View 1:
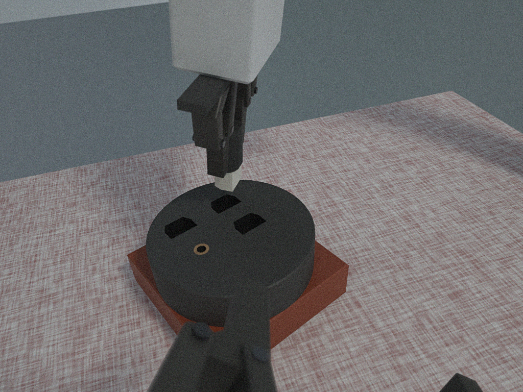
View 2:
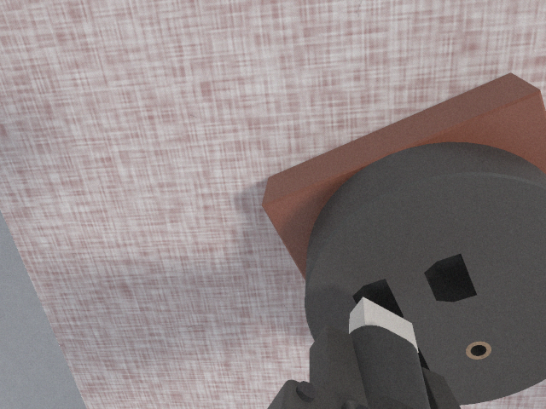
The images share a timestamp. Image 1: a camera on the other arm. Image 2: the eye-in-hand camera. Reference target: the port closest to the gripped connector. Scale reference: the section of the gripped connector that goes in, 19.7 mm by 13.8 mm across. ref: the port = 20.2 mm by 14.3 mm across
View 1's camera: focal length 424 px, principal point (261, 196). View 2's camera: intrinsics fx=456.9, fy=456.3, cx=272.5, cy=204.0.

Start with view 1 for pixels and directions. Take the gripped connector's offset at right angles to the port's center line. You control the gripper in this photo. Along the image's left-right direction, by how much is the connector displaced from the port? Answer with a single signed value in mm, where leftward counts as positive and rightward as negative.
-4.1 mm
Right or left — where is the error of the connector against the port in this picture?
Right
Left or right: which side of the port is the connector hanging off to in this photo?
right
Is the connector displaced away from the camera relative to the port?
Yes
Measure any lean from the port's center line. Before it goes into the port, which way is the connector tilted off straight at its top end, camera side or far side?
Far side
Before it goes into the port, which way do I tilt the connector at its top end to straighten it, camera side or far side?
Camera side
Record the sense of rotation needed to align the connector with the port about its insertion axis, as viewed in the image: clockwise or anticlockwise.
clockwise
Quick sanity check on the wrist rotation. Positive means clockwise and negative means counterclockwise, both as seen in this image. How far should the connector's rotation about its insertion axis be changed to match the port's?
35°
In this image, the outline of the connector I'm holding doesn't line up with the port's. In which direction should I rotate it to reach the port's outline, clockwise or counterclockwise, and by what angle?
Clockwise, 35°.
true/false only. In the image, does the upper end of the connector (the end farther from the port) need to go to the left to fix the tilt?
true
